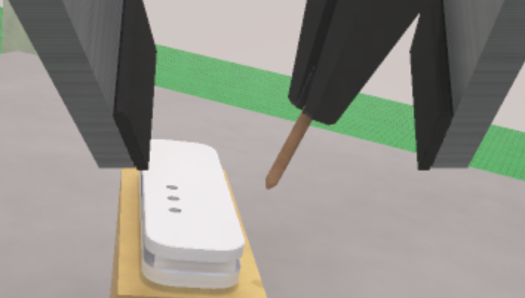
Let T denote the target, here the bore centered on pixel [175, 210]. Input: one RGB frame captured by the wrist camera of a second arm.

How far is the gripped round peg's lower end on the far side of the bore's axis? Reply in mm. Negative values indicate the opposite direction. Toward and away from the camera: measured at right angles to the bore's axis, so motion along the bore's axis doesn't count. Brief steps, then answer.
Tip at (267, 188), bore at (175, 210)
Gap along the axis ≈ 17.3 mm
Pushed straight in, it lands at (260, 231)
Its miss has a component of 9.6 px to the near side
Scale that way ≈ 1.01 px/mm
Offset = 9.6 / 1.01 = 9.5 mm
So: -9.5

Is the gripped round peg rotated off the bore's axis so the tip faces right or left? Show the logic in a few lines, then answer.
Tip at (267, 188)
20 mm back along its center line: (293, 141)
If it were straight, that would be at (275, 136)
The difference has a component of 18.3 px right
At about 2.79 px/mm, that's 18.3 / 2.79 = 6.6 mm
Its upper end leans asin(6.6 / 20) = 19° that way, so its tip points left
So: left
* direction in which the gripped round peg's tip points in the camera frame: [-0.47, 0.85, 0.23]
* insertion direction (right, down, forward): [-0.16, 0.92, 0.36]
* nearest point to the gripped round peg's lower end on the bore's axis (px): (180, 167)
